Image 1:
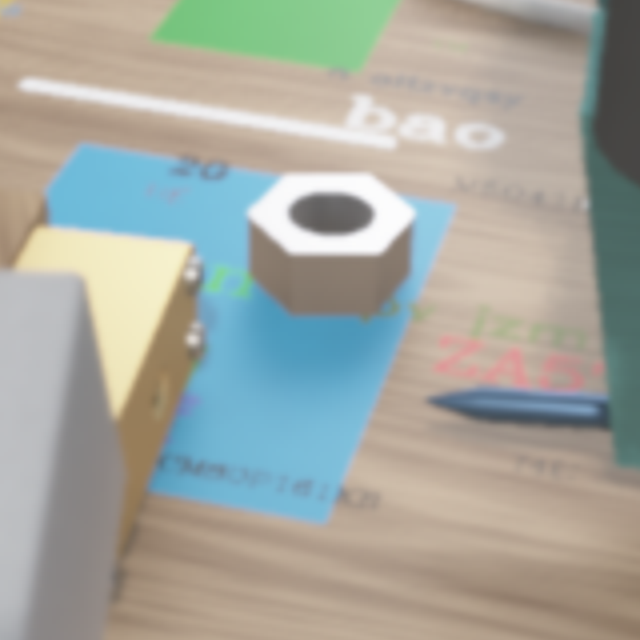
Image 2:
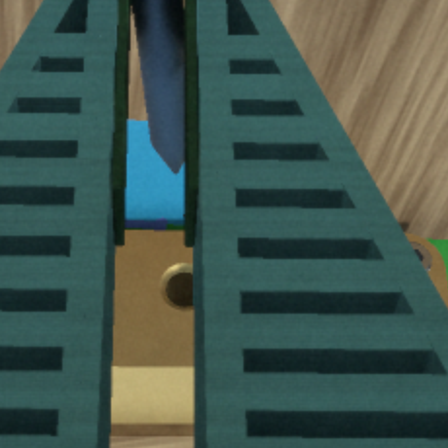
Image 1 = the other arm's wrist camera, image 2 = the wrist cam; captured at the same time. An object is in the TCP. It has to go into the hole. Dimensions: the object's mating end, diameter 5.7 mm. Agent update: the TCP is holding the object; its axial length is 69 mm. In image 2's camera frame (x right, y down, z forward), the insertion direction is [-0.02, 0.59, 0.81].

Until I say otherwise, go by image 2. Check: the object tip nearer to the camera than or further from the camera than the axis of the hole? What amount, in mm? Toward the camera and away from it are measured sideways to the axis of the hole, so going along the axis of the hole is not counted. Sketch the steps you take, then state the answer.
Image 2: leading end at (175, 171), hole at (185, 286)
Image 1: leading end at (425, 400), hole at (161, 393)
Let g be the gap along the axis, d the offset away from image 2's camera, and s the offset to the right in image 2
s ≈ -2.2 mm
In image 2 it looks 15.1 mm out along the axis: 0.44 g + 0.9 d + 0.01 s = 15.1
In image 1 it looks 40.2 mm out along the axis: 0.98 g + 0.12 d - 0.17 s = 40.2
Solving: g = 41.0 mm, d = -3.3 mm
Final answer: nearer, 3.3 mm

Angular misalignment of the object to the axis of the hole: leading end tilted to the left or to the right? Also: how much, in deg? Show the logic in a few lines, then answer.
Leading end at (175, 171)
30 mm back along its center line: (161, 36)
If it were straight, that would be at (180, 36)
The difference has a component of 19.8 px to the left
At about 8.71 px/mm, that's 19.8 / 8.71 = 2.3 mm
Its back end leans asin(2.3 / 30) = 4° that way, so its leading end points to the right
Final answer: right, 4°

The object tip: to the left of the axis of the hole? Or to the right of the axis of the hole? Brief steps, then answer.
Leading end at (175, 171), hole at (185, 286)
Gap along the axis ≈ 41.1 mm
Pushed straight in, it lands at (170, 303)
Its miss has a component of 13.5 px to the left
Scale that way ≈ 6.19 px/mm
Offset = 13.5 / 6.19 = 2.2 mm
Final answer: left

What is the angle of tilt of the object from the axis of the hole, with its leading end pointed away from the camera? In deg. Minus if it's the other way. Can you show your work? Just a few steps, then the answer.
If it were straight, the object would be seen about 31° from end-on
It's seen about 31° from end-on
Its back end leans 31 - 31 = 0°
Final answer: 0
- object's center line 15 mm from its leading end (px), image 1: (522, 407)
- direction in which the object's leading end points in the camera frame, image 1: [-1.00, -0.07, 0.00]
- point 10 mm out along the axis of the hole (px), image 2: (186, 258)
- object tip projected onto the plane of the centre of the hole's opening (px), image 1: (163, 369)

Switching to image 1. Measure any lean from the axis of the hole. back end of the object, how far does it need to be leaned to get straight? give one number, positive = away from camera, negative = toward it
-3°

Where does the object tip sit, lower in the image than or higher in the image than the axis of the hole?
higher

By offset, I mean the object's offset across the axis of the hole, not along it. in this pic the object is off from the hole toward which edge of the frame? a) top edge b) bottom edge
a
